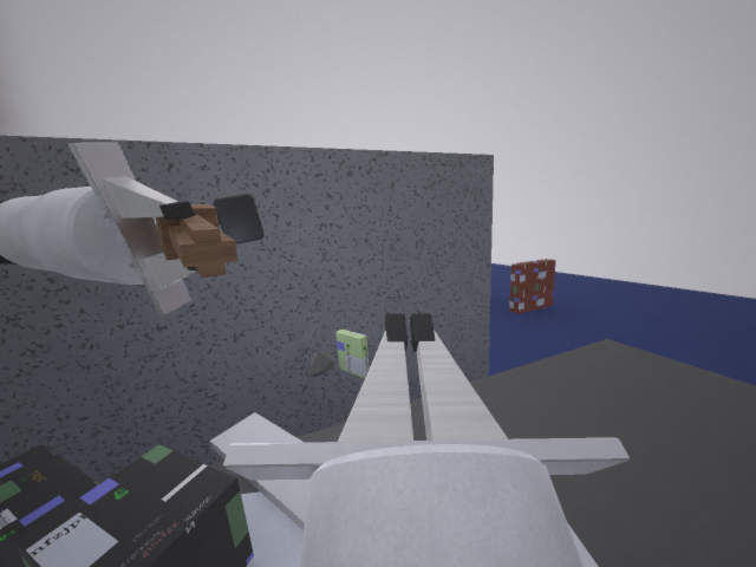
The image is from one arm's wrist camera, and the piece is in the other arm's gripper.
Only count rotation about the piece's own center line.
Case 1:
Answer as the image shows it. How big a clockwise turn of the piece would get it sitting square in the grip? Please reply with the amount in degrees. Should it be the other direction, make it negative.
-10

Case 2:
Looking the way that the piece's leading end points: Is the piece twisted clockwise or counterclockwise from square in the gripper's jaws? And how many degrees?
counterclockwise, 10 degrees

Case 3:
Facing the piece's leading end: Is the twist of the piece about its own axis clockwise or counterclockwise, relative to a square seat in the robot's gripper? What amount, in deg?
clockwise, 10 degrees
